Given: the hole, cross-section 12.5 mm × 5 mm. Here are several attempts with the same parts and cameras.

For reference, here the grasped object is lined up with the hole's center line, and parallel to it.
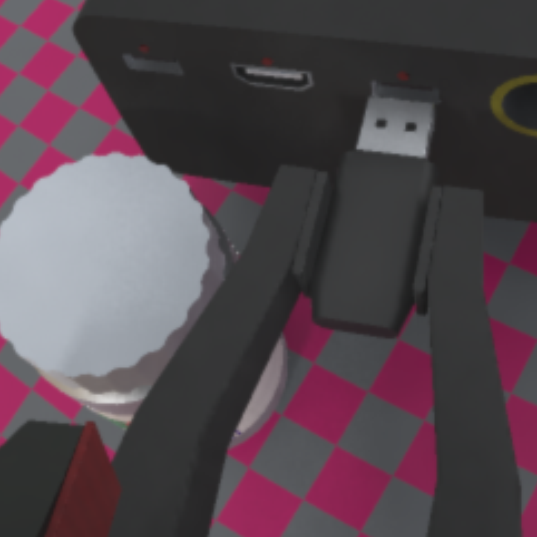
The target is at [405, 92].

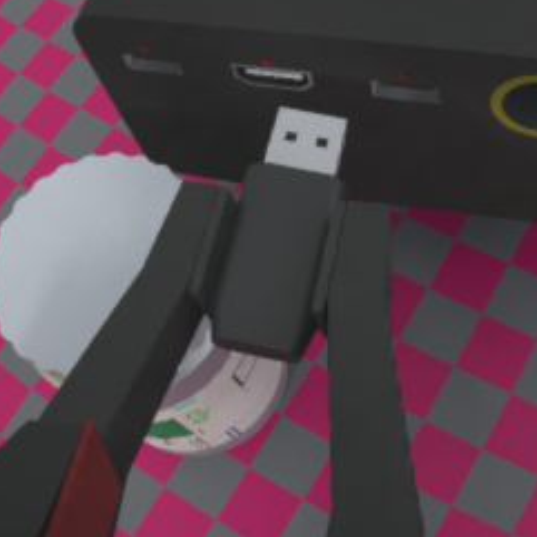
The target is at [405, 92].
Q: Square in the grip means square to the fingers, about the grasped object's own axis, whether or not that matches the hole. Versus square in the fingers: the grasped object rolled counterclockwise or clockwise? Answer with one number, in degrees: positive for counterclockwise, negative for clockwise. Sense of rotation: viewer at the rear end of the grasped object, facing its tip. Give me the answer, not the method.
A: -9.0
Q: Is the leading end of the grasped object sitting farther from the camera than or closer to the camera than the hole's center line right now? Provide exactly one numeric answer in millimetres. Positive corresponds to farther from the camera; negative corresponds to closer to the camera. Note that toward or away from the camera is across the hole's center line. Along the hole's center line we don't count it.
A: -1.9
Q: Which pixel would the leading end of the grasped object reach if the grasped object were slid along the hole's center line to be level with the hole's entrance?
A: [328, 67]

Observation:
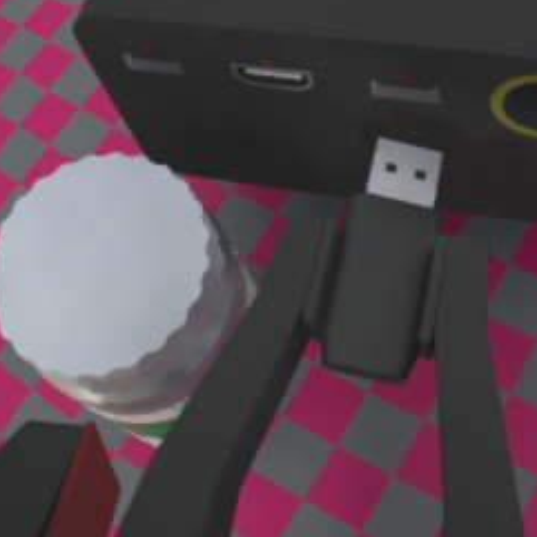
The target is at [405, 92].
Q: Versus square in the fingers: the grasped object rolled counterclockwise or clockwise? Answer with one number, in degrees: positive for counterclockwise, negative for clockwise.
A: -13.9
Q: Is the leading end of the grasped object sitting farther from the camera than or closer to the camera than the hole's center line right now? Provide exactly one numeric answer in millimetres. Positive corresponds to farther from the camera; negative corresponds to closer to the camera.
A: 5.2
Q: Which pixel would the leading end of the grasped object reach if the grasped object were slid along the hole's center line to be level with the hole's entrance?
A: [416, 110]

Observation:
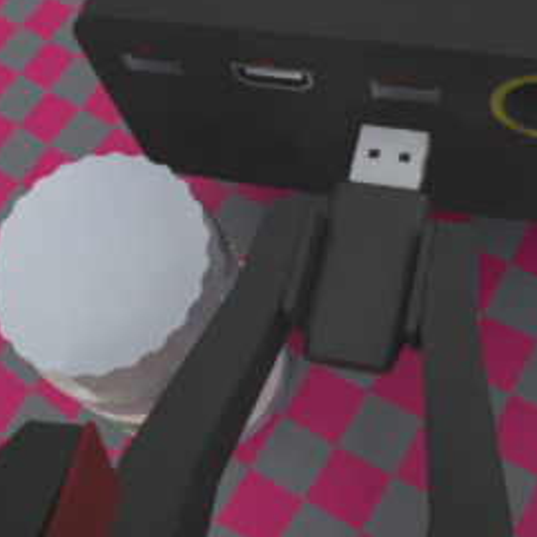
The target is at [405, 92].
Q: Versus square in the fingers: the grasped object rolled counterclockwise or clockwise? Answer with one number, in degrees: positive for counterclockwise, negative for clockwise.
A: 0.0
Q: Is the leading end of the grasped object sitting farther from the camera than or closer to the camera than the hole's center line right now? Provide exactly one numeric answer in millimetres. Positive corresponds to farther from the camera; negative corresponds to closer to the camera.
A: 0.0
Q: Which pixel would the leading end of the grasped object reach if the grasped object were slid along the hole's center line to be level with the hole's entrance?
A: [405, 92]

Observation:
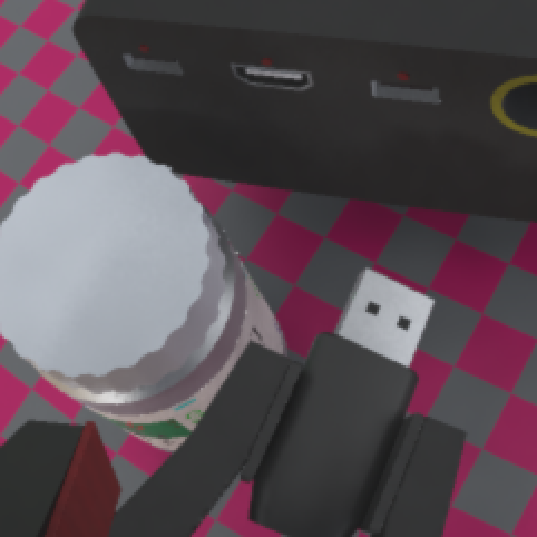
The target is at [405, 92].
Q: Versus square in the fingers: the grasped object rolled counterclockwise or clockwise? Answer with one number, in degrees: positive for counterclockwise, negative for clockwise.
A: -7.4
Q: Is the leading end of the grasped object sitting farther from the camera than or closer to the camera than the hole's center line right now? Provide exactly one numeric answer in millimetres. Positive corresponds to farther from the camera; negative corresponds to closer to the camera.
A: -2.7
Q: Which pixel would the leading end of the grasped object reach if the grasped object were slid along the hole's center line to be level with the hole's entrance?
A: [435, 89]
